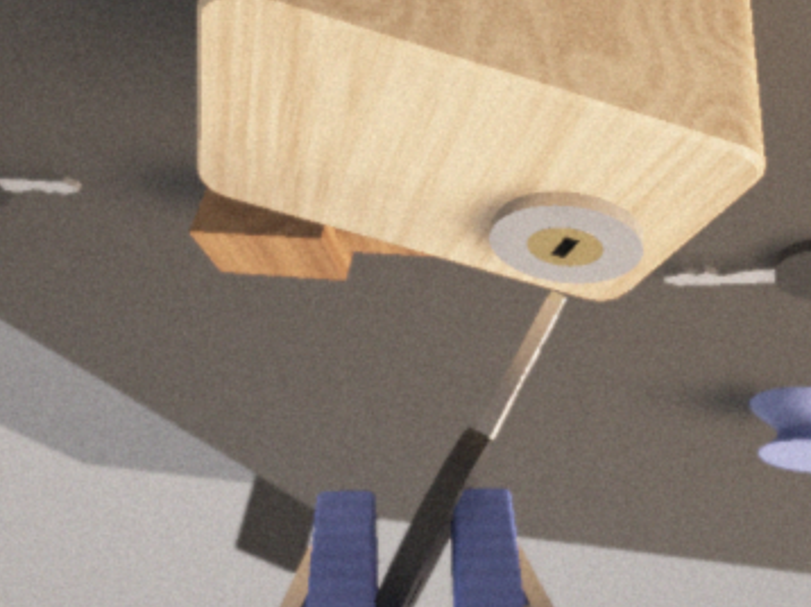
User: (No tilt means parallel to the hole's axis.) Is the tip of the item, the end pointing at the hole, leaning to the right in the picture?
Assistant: Yes

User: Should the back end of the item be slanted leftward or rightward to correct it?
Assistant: It should be slanted rightward.

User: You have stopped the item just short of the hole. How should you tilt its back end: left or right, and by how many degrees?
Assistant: Right, 19°

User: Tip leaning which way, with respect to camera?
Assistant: Away from the camera.

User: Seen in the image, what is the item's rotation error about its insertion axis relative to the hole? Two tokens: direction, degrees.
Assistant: anticlockwise 14

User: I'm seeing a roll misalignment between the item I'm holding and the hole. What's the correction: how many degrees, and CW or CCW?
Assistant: 14° CW
